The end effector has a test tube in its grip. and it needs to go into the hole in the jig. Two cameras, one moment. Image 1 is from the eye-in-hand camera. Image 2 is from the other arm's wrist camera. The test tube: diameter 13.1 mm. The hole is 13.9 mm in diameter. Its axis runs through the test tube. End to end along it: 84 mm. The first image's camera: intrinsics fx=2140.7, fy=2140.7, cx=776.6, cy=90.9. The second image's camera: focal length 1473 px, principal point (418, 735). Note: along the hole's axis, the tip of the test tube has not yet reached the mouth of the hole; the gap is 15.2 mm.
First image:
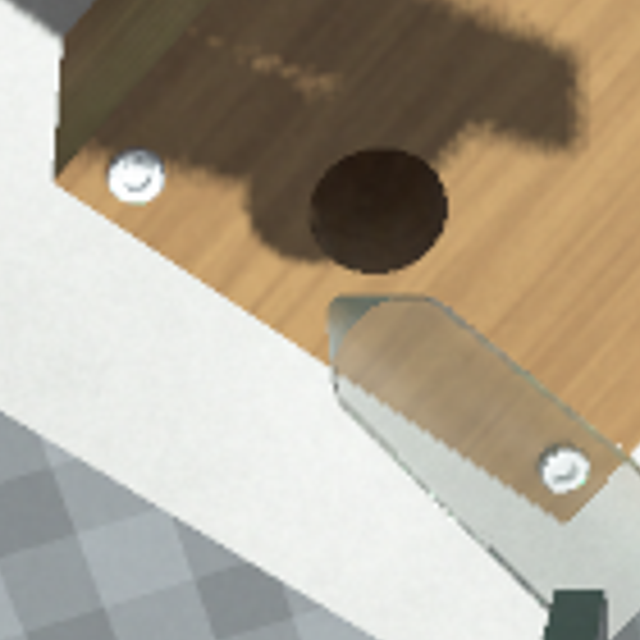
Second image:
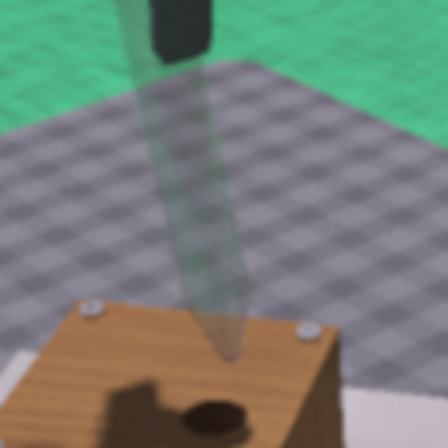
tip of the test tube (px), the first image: (342, 310)
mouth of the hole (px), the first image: (379, 211)
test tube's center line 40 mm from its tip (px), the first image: (559, 505)
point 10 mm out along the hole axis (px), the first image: (390, 252)
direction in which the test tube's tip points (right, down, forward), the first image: [-0.59, -0.31, 0.75]
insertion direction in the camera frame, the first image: [-0.28, -0.34, 0.90]
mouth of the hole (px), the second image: (214, 417)
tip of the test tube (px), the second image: (231, 359)
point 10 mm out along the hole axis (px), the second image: (209, 375)
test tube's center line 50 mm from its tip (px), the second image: (170, 88)
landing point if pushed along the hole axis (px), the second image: (238, 425)
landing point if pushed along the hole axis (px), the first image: (327, 244)
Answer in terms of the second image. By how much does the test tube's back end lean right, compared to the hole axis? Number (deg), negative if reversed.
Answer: -6
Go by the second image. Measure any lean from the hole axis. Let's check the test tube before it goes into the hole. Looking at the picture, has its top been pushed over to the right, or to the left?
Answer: Left
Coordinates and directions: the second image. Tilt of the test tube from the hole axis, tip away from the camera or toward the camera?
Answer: toward
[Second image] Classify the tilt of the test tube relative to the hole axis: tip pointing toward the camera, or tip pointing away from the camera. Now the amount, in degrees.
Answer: toward, 19 deg
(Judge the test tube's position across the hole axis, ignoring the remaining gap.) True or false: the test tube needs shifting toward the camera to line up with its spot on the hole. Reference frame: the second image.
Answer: False
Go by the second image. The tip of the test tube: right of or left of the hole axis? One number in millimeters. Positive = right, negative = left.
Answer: +4.8
